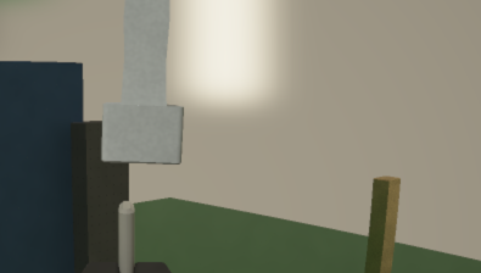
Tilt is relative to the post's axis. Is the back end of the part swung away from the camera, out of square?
Yes
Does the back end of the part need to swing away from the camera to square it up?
No
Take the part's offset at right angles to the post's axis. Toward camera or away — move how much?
9.7 mm away from the camera.
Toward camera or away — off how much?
9.7 mm toward the camera.
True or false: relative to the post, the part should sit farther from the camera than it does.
True
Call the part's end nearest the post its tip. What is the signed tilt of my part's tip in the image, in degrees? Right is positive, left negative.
-2°
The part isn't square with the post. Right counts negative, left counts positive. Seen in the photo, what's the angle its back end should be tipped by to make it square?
2°
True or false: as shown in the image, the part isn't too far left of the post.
True
